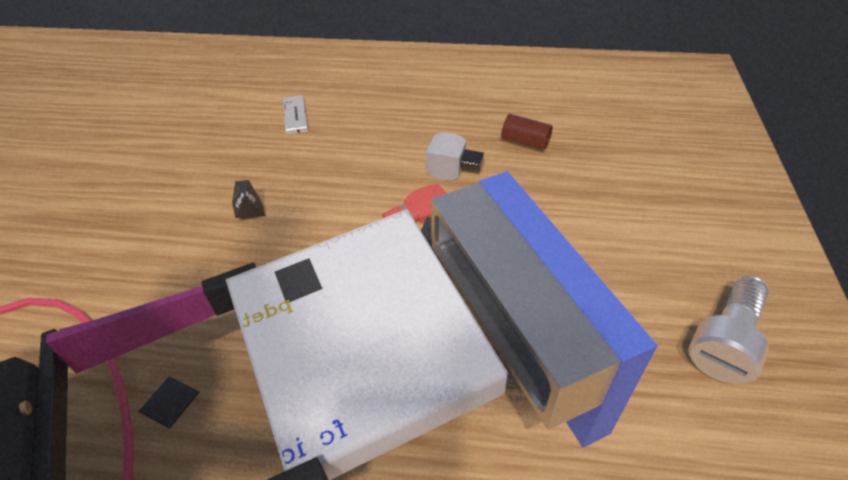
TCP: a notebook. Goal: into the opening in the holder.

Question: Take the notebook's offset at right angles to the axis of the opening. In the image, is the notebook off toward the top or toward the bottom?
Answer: Top

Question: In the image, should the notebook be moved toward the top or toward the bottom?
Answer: Bottom

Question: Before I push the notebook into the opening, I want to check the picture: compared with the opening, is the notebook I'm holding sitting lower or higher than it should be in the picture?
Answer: higher

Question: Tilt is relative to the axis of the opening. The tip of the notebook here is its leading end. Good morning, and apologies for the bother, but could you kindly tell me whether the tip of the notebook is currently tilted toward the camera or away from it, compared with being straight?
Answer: Toward

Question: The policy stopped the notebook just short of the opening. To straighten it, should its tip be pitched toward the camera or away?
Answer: Its tip should be pitched away from the camera.

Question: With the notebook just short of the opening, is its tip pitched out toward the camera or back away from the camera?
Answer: Out toward the camera

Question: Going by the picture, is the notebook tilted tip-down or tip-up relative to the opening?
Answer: tip-up

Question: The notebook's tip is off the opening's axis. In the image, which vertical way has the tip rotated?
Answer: Up

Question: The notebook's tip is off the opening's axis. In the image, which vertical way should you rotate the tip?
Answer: Down

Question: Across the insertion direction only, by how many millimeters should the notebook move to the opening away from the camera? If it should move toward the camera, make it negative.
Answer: -6 mm
